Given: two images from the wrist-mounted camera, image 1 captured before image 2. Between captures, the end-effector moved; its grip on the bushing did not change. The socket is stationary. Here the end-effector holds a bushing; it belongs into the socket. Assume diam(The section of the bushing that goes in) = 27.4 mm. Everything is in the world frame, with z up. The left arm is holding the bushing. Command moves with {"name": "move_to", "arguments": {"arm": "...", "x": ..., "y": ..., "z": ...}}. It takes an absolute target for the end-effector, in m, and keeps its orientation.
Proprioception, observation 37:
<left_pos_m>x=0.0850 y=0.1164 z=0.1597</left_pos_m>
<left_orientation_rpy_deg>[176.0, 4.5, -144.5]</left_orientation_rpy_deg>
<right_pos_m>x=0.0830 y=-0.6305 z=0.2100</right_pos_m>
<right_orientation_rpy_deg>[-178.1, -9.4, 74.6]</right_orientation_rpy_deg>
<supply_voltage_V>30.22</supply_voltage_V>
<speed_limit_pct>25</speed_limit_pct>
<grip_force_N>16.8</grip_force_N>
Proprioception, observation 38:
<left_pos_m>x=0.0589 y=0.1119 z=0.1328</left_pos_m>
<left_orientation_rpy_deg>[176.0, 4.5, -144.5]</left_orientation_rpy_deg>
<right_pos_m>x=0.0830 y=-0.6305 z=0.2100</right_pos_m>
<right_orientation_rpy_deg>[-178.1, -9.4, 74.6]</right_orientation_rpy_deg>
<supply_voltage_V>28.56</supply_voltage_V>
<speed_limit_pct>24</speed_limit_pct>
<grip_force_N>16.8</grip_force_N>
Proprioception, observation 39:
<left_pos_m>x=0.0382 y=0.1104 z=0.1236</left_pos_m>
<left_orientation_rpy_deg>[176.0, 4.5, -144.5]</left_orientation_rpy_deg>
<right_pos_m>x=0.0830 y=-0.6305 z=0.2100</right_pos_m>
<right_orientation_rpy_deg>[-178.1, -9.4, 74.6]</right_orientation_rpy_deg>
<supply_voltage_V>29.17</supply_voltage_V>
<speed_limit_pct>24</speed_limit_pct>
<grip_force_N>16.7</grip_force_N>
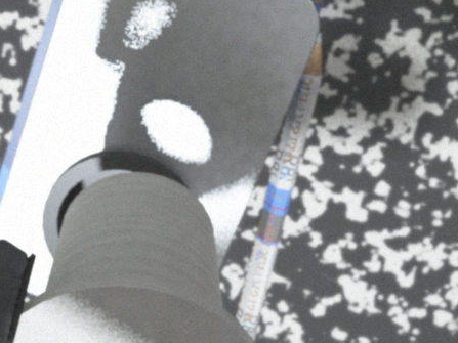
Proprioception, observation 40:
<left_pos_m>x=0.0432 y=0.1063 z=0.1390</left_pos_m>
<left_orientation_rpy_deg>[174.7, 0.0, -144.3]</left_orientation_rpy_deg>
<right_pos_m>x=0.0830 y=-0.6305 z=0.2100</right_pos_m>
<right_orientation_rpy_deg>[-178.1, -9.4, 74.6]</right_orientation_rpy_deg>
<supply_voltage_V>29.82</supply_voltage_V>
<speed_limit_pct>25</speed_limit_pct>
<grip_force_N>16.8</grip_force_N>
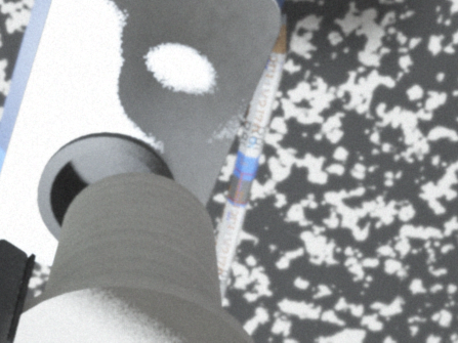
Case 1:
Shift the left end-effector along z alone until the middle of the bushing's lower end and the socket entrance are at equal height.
{"name": "move_to", "arguments": {"arm": "left", "x": 0.0432, "y": 0.1063, "z": 0.1027}}
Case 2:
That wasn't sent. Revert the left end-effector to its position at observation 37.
{"name": "move_to", "arguments": {"arm": "left", "x": 0.0850, "y": 0.1164, "z": 0.1597}}
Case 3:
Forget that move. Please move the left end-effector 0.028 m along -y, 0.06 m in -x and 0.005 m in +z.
{"name": "move_to", "arguments": {"arm": "left", "x": -0.0168, "y": 0.0783, "z": 0.1440}}
